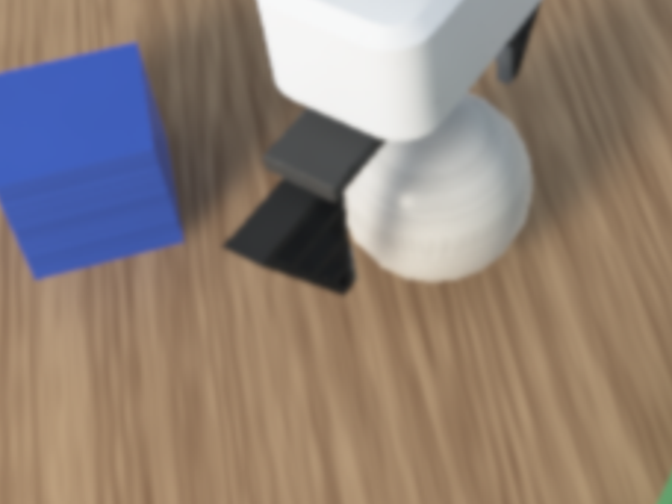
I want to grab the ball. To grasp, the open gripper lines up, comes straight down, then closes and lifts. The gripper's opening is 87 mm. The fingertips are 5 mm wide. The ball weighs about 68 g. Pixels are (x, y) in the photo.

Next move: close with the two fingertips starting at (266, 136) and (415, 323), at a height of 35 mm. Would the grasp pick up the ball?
No.
